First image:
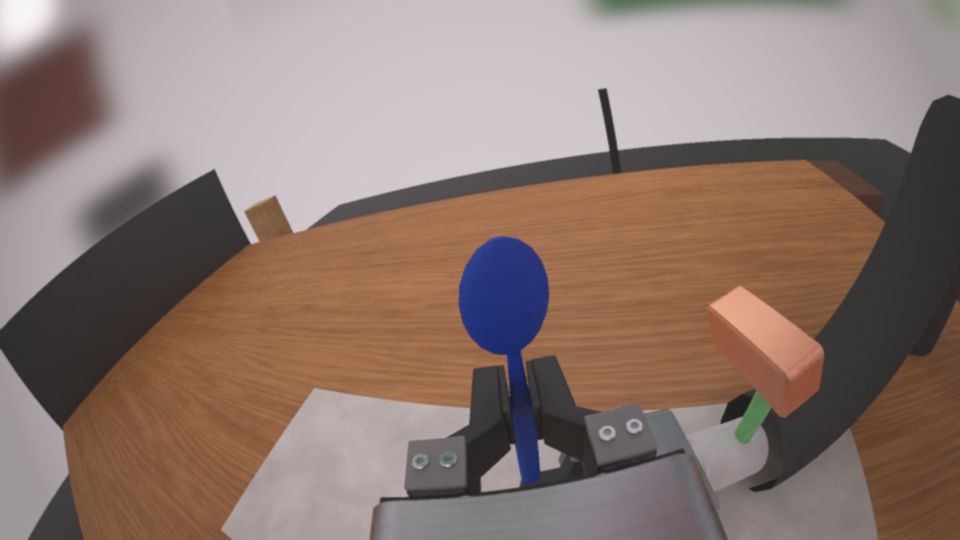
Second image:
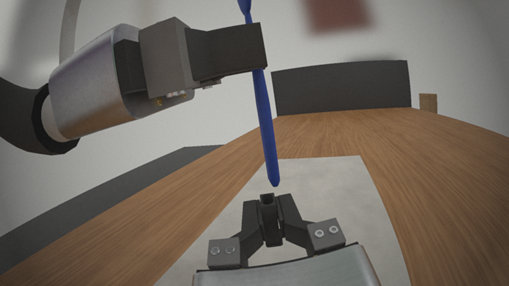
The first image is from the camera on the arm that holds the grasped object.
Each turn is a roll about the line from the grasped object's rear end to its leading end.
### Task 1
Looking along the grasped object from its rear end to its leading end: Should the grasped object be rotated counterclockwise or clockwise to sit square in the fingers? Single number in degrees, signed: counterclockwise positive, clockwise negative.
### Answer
-14
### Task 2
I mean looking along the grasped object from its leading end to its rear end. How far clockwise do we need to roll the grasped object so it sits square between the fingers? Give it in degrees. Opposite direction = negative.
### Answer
-14
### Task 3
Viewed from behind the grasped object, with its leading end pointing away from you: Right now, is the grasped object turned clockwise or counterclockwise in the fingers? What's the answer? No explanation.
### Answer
counterclockwise
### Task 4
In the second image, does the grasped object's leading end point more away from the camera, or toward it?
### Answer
away
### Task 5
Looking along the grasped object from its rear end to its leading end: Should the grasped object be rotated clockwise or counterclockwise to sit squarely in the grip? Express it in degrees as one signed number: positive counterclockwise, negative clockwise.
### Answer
-14
